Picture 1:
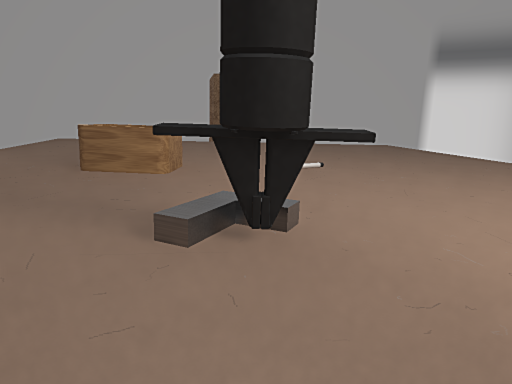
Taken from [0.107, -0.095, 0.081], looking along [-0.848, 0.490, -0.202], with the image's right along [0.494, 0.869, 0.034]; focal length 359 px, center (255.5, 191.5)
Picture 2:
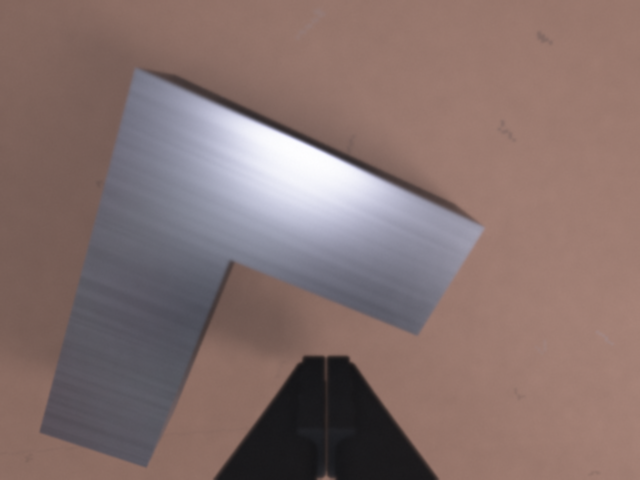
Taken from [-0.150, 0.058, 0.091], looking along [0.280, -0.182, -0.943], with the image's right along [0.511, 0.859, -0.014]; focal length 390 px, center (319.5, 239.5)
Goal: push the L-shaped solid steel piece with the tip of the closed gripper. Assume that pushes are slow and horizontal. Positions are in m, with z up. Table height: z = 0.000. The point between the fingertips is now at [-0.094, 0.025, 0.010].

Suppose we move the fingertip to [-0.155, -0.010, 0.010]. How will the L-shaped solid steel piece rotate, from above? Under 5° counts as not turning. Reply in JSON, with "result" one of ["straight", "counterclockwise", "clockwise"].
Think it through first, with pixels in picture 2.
The push goes from [326, 376] to [55, 247].
In picture 2, it goes mostly left.
The center of mass is at [219, 268].
The push's line passes below the center of mass.
Pushing left, below the center of mass, turns it clockwise.
Answer: {"result": "clockwise"}
